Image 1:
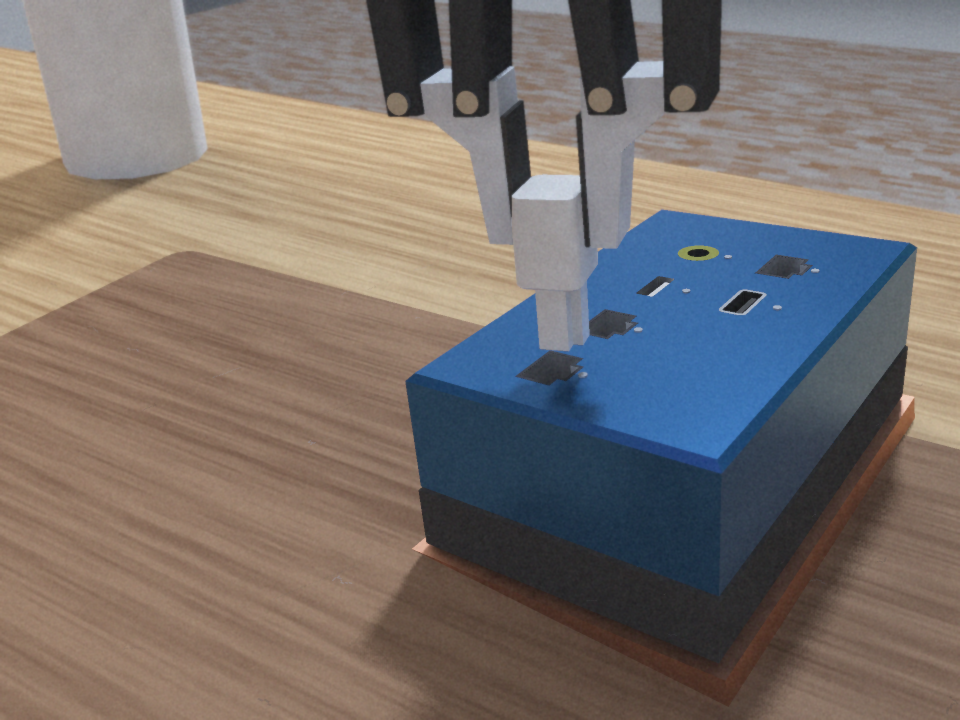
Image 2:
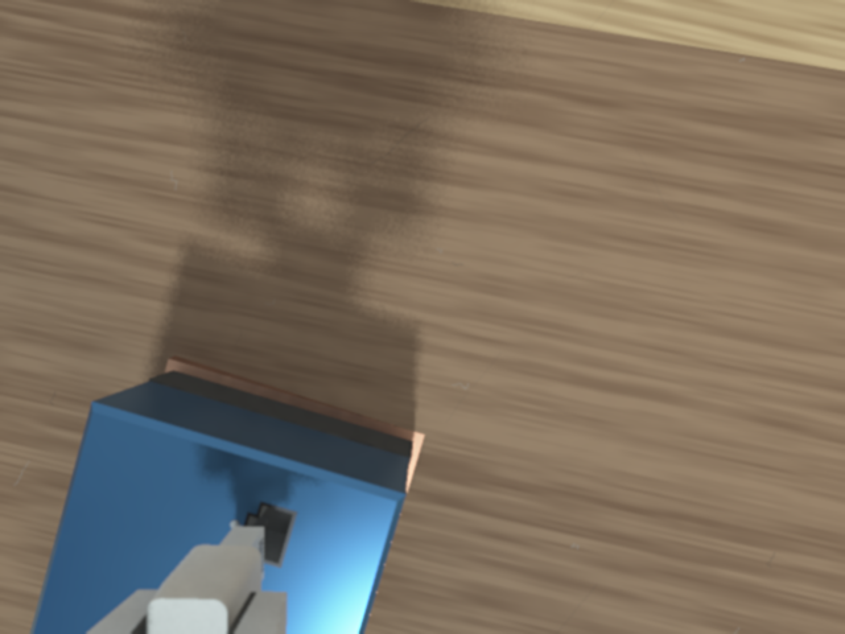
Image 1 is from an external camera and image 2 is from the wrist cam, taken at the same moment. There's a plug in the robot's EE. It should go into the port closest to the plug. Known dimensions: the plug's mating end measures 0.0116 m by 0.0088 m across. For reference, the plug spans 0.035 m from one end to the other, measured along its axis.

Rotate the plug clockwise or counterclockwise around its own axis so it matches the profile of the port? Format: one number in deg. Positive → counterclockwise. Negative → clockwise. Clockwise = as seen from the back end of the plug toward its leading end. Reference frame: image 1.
-16
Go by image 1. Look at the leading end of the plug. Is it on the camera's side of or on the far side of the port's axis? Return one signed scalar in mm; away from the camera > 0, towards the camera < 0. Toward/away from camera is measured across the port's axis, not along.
0.0
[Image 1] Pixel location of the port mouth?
(549, 367)
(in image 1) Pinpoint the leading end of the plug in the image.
(562, 339)
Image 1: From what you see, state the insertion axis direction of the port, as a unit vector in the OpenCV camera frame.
[0.09, 0.88, 0.46]
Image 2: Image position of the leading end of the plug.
(249, 551)
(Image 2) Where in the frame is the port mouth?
(270, 534)
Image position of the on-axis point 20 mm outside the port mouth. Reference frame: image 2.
(244, 576)
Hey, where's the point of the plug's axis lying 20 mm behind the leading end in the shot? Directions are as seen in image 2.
(217, 599)
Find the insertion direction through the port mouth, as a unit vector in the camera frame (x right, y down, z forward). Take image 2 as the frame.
[0.01, -0.06, 1.00]
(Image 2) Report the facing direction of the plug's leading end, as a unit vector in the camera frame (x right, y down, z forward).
[0.01, -0.06, 1.00]
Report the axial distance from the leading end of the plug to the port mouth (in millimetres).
6.8
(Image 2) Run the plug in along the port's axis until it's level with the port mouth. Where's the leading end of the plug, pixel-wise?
(257, 538)
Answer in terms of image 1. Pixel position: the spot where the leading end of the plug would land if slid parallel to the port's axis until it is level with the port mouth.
(563, 366)
